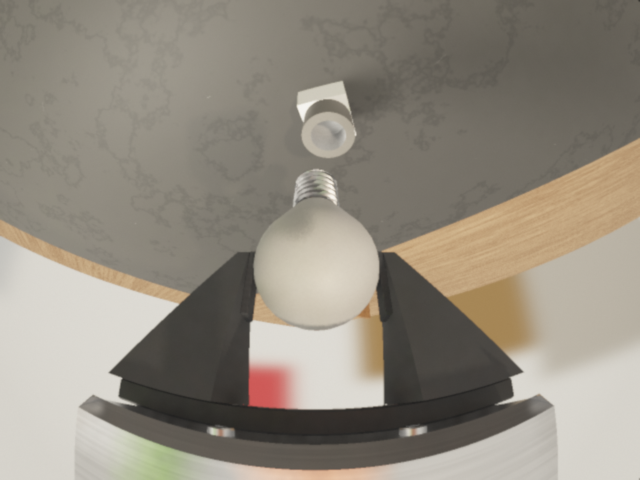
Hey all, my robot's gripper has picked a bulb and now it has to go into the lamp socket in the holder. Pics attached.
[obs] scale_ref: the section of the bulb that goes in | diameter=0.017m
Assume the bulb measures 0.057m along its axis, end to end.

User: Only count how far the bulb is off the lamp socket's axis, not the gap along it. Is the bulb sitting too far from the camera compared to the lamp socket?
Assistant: Yes
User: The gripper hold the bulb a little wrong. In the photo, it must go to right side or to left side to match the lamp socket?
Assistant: Right side
